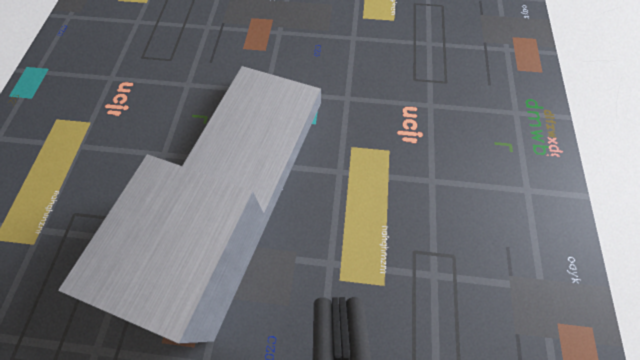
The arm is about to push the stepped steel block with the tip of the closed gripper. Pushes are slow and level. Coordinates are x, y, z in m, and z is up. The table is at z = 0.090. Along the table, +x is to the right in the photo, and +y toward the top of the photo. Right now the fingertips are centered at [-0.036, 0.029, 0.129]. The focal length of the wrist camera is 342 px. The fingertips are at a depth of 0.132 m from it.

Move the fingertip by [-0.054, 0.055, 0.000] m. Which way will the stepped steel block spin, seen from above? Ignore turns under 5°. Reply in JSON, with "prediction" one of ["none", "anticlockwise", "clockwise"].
{"prediction": "anticlockwise"}

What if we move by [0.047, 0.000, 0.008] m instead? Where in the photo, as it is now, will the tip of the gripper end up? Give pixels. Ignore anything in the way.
[467, 316]

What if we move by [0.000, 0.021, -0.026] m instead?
[335, 273]

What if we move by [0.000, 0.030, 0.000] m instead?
[336, 241]
